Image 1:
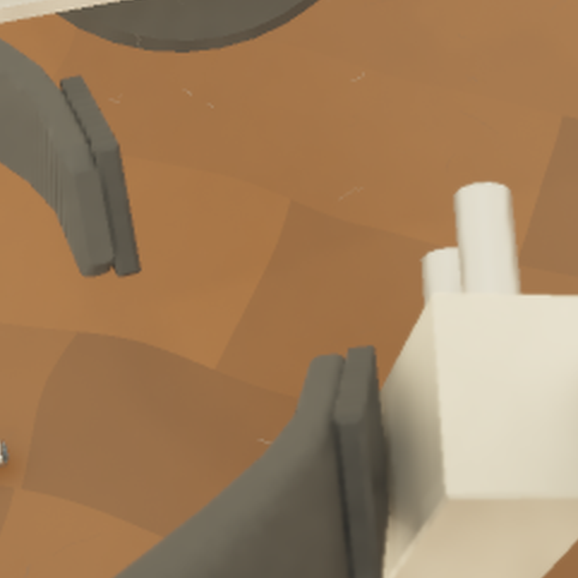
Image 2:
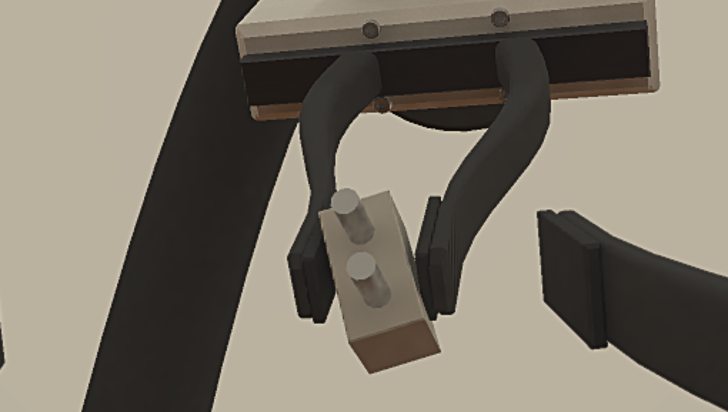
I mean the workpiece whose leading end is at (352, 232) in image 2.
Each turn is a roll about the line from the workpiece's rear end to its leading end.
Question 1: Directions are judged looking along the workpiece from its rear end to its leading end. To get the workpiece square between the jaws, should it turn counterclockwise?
yes
